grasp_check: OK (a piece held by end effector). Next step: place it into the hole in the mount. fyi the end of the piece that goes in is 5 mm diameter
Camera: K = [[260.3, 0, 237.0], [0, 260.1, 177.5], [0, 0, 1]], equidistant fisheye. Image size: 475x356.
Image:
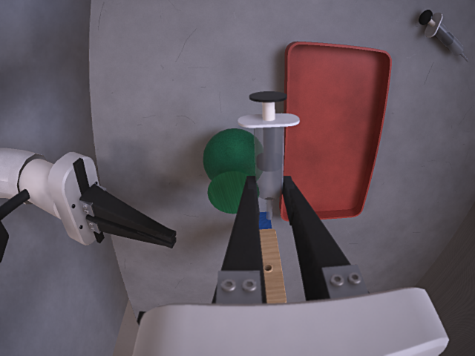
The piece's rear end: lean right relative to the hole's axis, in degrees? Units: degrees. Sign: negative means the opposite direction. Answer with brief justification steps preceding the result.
Leading end at (269, 218)
50 mm back along its center line: (269, 160)
If it were straight, that would be at (269, 160)
The difference has a component of 0.0 px left
At about 1.5 px/mm, that's 0.0 / 1.5 = 0.0 mm
Its rear end leans asin(0.0 / 50) = 0° that way
So: 0

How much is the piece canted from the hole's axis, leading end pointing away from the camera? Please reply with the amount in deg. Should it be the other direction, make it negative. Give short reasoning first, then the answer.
If it were straight, the piece would be seen about 49° from end-on
It's seen about 49° from end-on
Its rear end leans 49 - 49 = 0°
So: 0
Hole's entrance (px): (267, 267)
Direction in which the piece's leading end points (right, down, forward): [0.07, 0.85, 0.52]
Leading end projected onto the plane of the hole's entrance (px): (268, 268)
